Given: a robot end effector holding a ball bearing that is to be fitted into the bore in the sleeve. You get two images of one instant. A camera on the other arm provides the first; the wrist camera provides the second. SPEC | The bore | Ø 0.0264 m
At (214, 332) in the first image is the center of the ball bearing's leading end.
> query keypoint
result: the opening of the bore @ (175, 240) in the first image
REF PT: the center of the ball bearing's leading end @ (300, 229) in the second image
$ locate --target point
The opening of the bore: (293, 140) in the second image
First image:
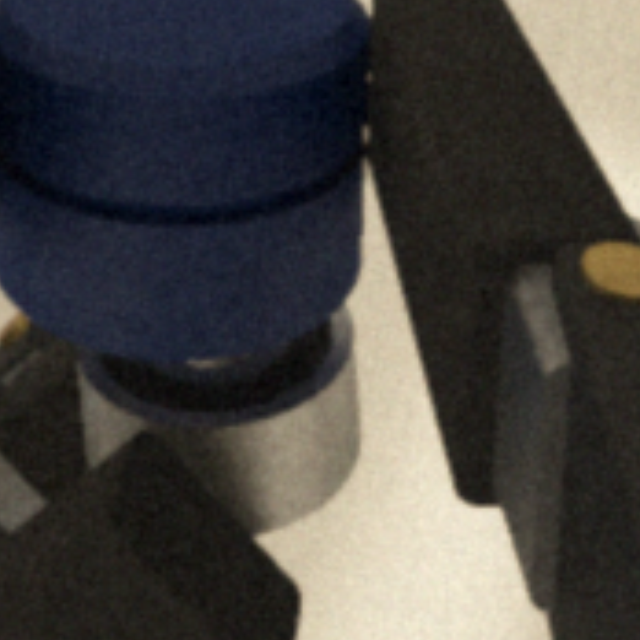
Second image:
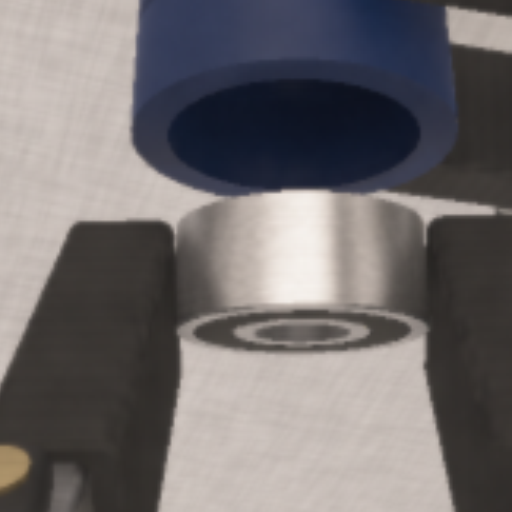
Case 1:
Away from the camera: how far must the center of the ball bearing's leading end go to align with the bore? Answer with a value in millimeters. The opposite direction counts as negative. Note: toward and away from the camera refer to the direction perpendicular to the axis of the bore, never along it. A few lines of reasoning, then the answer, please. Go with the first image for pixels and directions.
The first image: leading end at (214, 332), bore at (175, 240)
The second image: leading end at (300, 229), bore at (293, 140)
Let g be the gap along the axis, d the offset away from the first image's camera, and s the offset to the right in the first image
s ≈ 3.7 mm
In the first image it looks 7.8 mm out along the axis: 0.85 g - 0.53 d + 0.01 s = 7.8
In the second image it looks 0.5 mm across the axis (right is positive): -0.98 d - 0.21 s = 0.5
Solving: g = 8.3 mm, d = -1.3 mm
So: +1.3
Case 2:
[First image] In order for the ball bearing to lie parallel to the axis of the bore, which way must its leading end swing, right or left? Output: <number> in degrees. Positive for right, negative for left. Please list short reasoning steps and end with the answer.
Leading end at (214, 332)
10 mm back along its center line: (223, 430)
If it were straight, that would be at (213, 428)
The difference has a component of 9.9 px right
At about 10.73 px/mm, that's 9.9 / 10.73 = 0.9 mm
Its rear end leans asin(0.9 / 10) = 5° that way, so its leading end points left
So: +5
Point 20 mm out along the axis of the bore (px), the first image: (174, 432)
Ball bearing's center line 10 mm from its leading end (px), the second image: (302, 326)
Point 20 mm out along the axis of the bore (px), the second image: (297, 329)
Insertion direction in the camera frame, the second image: [0.00, -0.86, 0.51]
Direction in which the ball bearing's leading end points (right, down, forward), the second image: [-0.01, -0.91, 0.42]
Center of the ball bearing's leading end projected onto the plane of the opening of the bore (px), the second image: (298, 155)
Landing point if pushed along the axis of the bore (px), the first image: (215, 248)
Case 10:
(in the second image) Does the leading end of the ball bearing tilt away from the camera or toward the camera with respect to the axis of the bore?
Toward
